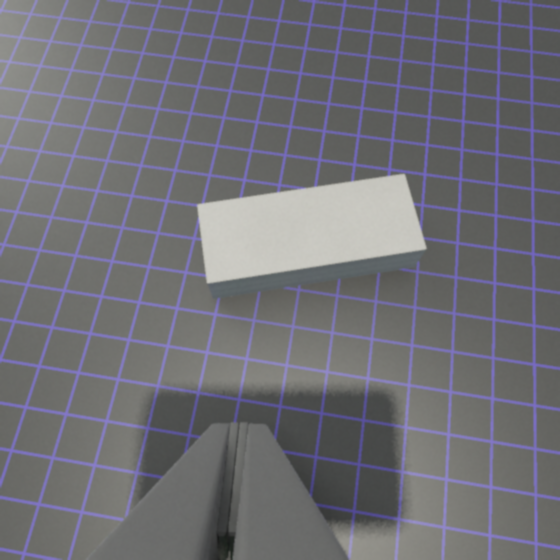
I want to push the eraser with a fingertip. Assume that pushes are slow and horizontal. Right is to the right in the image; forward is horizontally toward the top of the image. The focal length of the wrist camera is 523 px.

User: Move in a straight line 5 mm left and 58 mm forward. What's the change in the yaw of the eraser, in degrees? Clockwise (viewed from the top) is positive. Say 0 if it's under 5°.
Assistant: 36

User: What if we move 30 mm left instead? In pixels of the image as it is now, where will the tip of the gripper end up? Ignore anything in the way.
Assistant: [116, 433]
